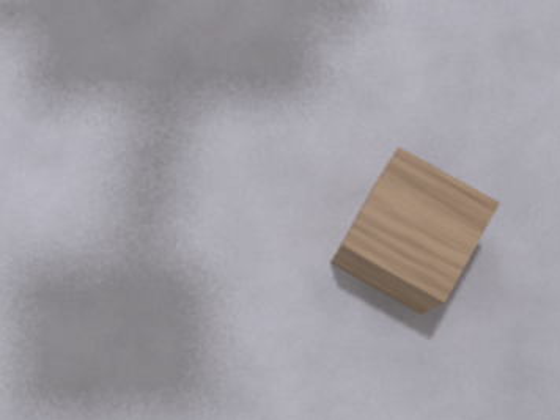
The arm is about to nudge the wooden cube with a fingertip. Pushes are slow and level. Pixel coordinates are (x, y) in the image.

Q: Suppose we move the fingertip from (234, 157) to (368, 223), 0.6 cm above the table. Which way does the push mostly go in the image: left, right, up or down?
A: right

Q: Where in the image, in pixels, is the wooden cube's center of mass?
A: (410, 234)

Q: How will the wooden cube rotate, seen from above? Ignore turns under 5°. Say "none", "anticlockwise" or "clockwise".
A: none
